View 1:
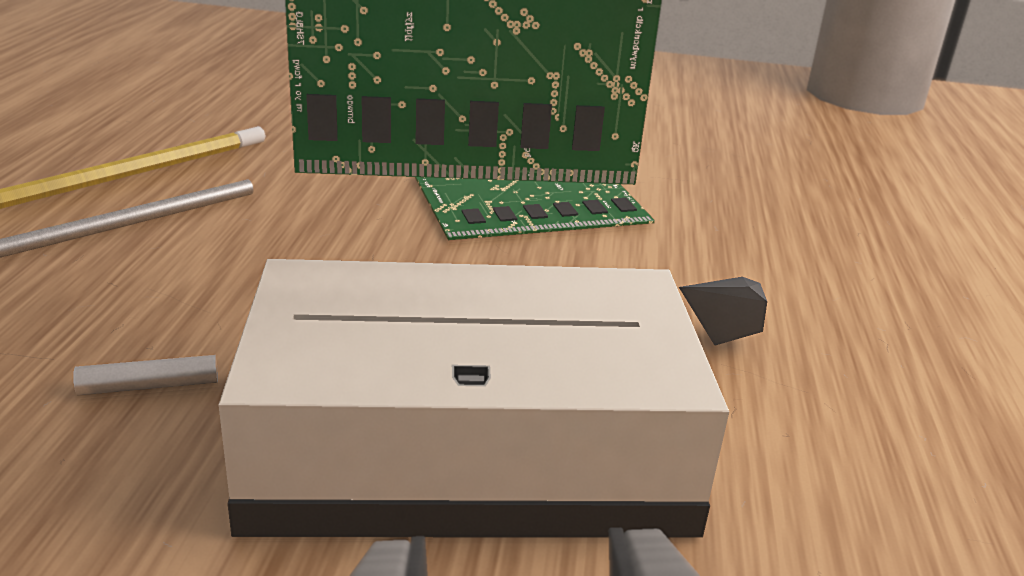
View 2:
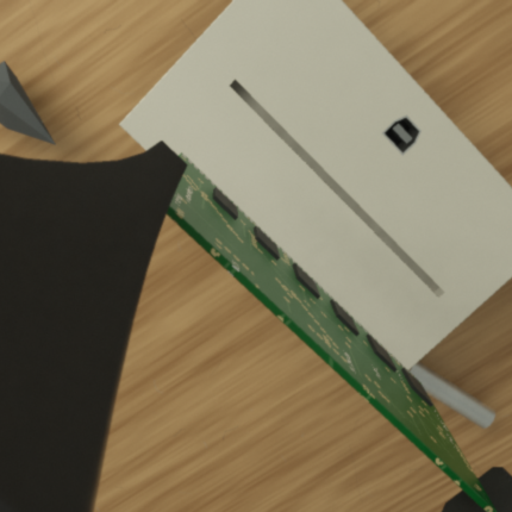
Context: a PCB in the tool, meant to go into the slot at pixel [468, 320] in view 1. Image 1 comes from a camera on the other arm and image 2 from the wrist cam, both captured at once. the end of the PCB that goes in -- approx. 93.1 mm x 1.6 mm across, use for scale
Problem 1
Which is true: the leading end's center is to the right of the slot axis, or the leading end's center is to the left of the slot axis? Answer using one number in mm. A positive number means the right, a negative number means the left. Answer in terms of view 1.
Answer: -2

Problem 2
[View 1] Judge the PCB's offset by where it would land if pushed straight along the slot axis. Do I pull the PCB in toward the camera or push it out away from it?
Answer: Pull it in toward the camera, 22 mm.

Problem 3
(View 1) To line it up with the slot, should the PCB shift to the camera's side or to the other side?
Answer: the camera's side

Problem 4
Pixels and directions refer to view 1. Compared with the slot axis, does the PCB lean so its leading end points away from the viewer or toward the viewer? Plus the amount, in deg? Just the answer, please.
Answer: 0°

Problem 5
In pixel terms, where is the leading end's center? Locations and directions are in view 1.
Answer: [467, 178]

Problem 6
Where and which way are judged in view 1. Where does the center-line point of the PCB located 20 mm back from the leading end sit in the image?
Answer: [470, 107]

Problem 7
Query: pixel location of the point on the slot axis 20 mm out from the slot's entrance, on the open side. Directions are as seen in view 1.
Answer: [472, 256]

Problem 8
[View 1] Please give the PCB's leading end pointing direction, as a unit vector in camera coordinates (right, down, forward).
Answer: [-0.07, 0.86, 0.51]

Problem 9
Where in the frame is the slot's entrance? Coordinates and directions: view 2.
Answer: [342, 193]

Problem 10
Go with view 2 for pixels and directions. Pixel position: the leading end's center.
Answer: [305, 274]

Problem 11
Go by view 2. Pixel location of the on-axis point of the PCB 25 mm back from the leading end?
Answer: [315, 304]

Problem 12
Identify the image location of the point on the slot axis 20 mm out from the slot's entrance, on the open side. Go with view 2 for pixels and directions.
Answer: [352, 206]

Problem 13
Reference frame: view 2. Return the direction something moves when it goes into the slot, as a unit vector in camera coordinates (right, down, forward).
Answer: [-0.04, -0.30, 0.95]

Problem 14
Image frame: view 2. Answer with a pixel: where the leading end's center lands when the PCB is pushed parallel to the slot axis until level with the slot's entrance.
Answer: [294, 245]

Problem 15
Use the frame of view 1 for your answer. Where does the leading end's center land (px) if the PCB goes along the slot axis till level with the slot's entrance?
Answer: [462, 281]
